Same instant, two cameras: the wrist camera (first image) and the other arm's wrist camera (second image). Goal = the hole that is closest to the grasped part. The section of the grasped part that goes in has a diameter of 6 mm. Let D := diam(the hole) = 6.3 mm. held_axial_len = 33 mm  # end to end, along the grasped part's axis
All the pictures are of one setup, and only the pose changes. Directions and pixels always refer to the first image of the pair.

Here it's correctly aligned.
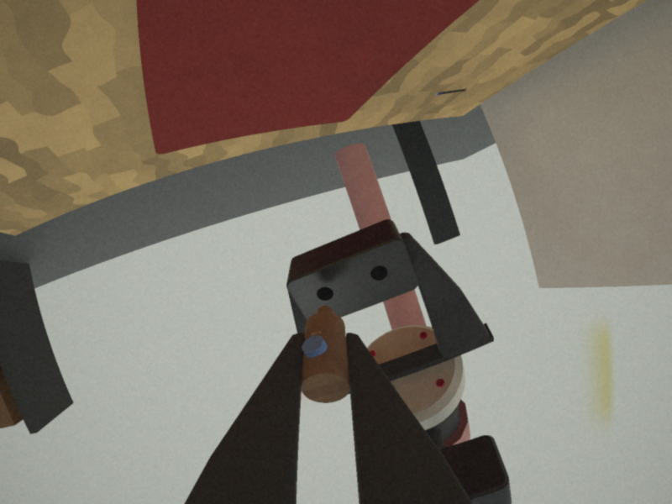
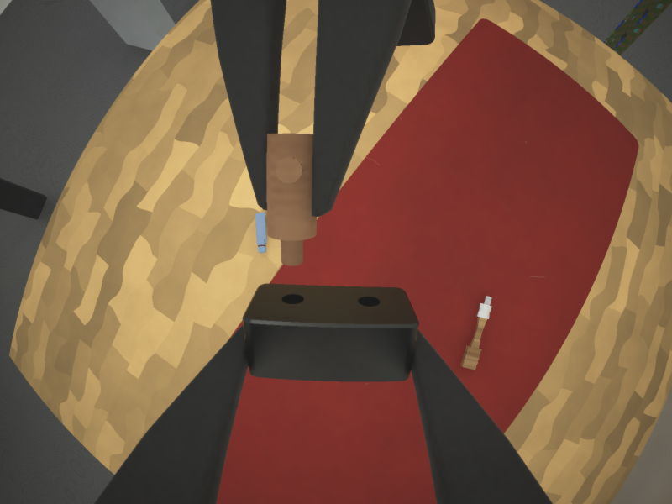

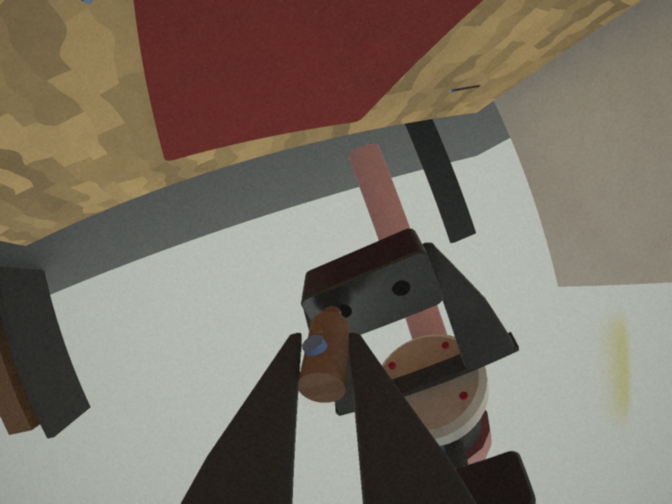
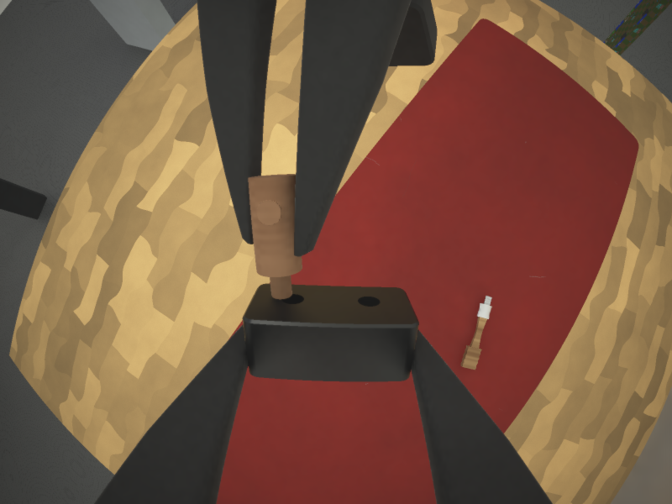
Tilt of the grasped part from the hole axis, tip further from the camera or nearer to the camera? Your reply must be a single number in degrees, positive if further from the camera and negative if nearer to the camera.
0
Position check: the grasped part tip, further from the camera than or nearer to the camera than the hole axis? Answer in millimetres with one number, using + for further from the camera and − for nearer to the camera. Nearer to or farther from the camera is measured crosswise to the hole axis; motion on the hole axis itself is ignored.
0.2
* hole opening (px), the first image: x=342, y=311

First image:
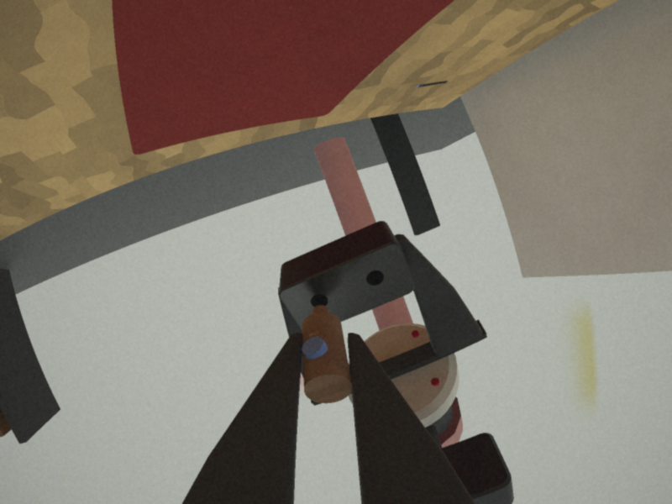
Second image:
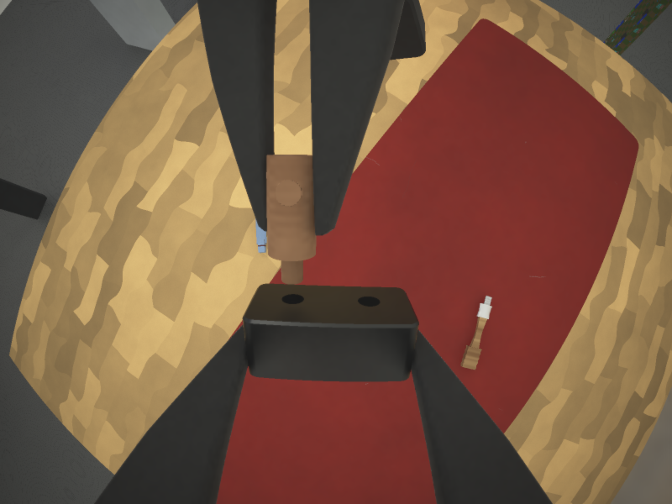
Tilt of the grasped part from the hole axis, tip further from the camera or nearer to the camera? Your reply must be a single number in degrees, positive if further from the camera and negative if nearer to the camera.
0
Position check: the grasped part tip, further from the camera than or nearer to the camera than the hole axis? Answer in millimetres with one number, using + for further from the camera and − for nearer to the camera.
0.1
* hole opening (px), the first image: x=319, y=301

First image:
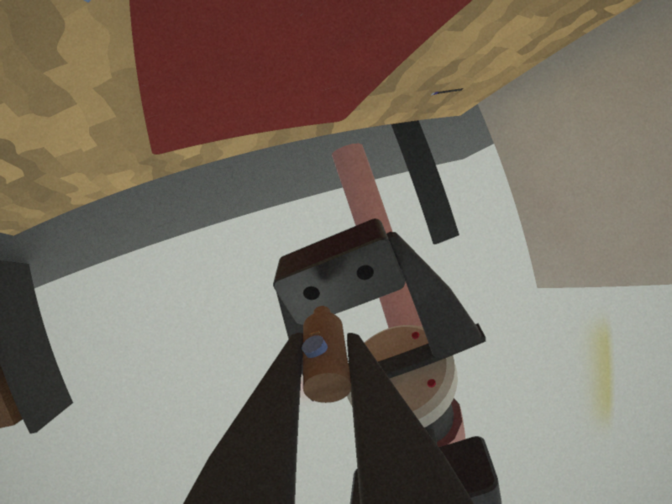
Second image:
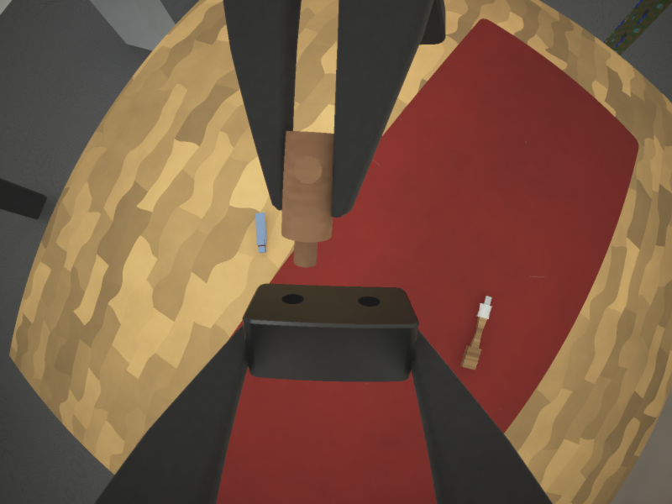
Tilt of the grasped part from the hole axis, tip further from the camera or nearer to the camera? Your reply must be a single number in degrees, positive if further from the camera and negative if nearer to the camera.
0
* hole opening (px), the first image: x=311, y=293

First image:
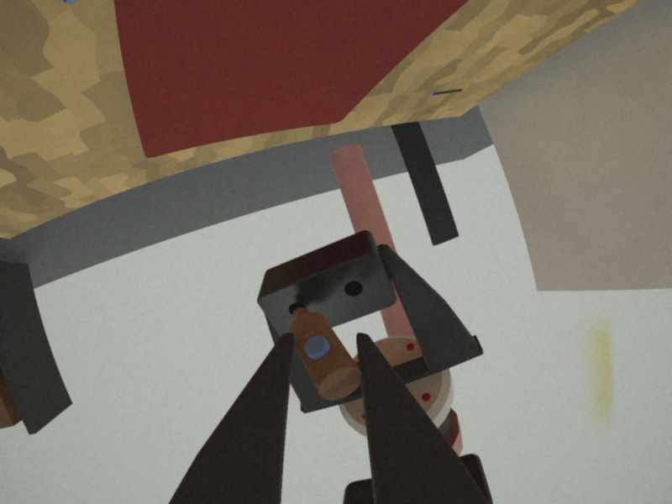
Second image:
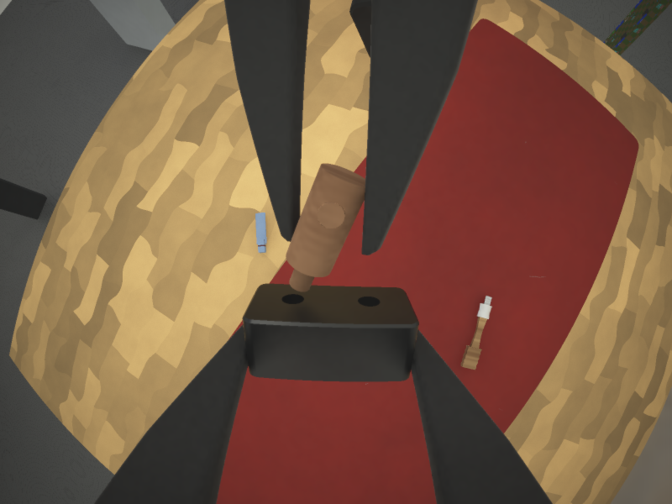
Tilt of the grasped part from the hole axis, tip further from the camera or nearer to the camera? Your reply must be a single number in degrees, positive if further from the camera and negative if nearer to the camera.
4
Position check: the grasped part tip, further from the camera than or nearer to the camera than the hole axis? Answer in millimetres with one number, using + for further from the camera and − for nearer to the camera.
-1.4
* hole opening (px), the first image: x=297, y=309
